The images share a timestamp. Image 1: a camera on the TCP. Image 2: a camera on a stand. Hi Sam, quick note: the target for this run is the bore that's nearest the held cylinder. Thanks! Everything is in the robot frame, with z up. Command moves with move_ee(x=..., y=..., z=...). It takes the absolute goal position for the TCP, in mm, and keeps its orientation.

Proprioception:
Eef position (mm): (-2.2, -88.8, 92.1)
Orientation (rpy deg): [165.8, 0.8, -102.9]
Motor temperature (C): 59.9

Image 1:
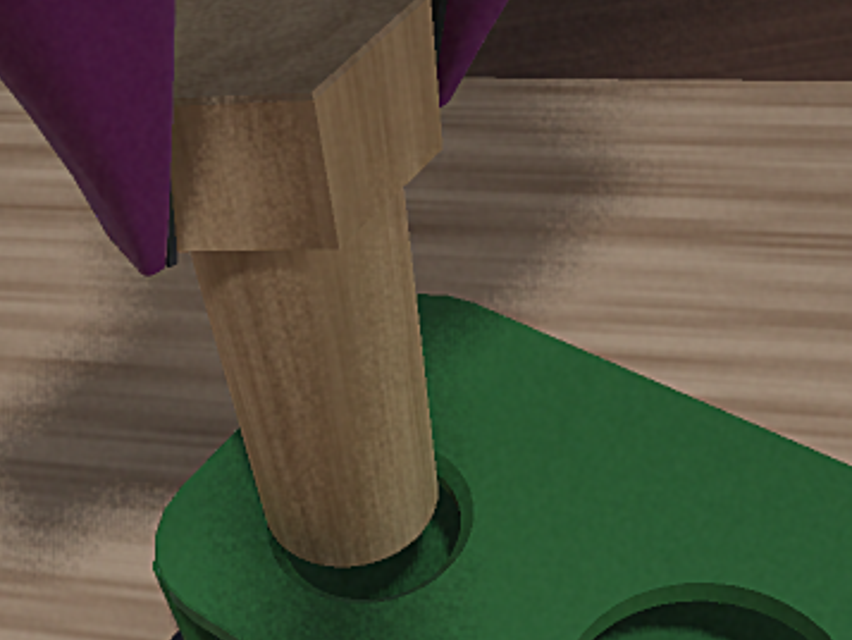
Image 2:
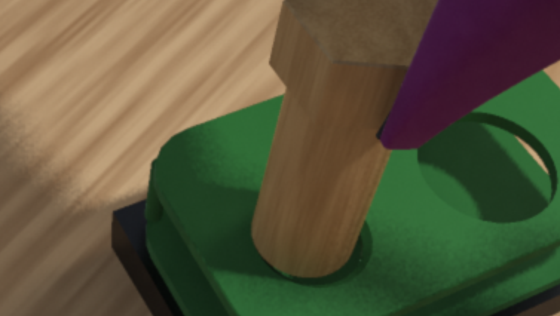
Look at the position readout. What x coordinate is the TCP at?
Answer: -2.2

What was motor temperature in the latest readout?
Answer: 59.9 C
